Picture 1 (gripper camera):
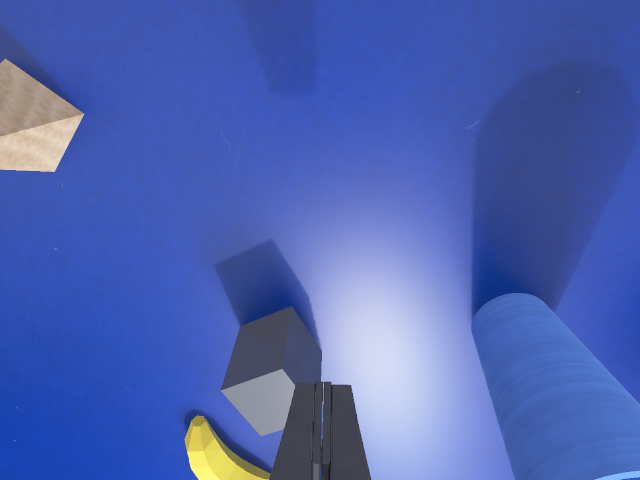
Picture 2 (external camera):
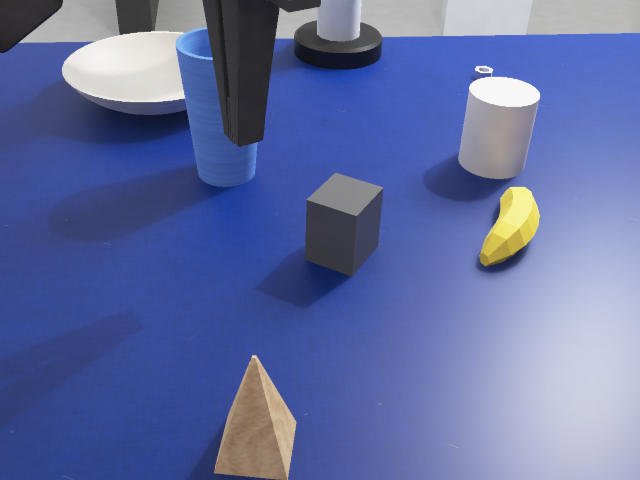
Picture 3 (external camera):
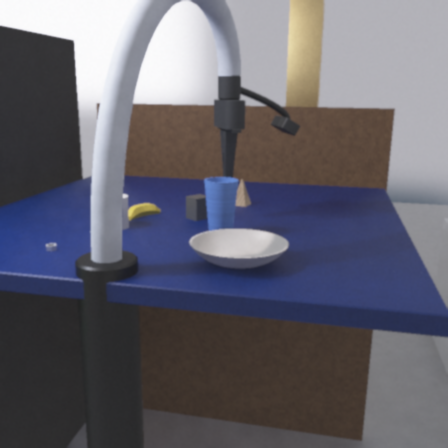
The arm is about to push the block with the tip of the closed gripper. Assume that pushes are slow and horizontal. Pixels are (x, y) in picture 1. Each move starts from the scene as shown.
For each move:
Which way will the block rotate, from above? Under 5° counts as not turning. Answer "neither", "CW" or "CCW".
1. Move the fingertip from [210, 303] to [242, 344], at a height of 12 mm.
CCW
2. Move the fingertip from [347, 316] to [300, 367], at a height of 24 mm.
CW
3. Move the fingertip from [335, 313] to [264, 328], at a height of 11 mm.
CCW
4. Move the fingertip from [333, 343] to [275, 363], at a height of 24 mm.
CCW
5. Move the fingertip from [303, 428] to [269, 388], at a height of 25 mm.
CW
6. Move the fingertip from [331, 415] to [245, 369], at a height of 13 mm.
CW
